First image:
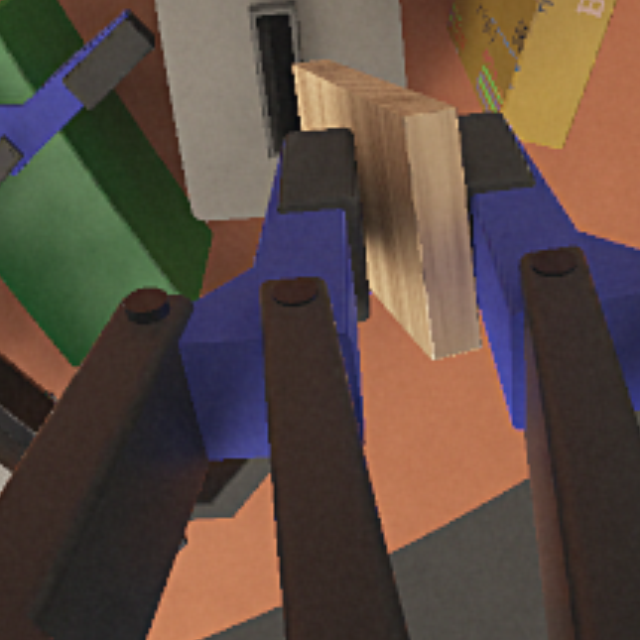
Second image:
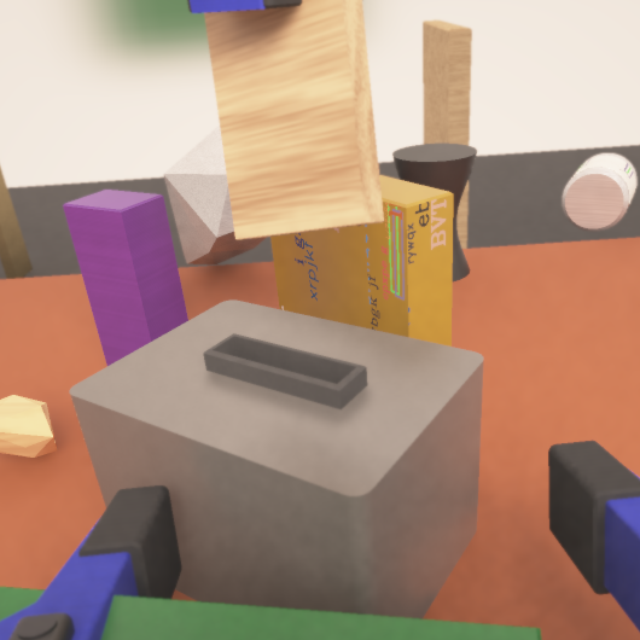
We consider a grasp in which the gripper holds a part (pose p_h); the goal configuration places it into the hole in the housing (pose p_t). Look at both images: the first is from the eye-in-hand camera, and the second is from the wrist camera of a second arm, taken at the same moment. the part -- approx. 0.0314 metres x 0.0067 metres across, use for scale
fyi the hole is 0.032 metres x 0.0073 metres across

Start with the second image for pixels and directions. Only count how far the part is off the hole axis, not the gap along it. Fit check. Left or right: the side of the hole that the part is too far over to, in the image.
Right

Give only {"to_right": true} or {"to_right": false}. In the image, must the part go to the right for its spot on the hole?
{"to_right": false}

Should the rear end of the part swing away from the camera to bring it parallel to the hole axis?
no

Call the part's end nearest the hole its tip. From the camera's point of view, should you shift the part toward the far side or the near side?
The near side
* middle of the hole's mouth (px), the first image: (281, 85)
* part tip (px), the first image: (320, 142)
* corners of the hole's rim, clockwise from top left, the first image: (255, 16), (289, 12), (306, 150), (273, 153)
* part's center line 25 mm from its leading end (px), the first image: (353, 168)
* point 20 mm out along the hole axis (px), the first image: (276, 121)
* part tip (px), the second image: (306, 231)
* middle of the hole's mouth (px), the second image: (281, 358)
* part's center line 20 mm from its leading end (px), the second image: (293, 124)
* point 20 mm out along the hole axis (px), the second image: (269, 266)
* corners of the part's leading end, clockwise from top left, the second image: (235, 240), (365, 223), (384, 222), (257, 238)
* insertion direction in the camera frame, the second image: [0.06, 0.87, 0.49]
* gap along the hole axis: 24.8 mm
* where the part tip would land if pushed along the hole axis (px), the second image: (317, 344)
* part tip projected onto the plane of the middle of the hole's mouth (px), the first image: (321, 95)

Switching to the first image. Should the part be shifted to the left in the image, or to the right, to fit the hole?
It should be shifted to the left.
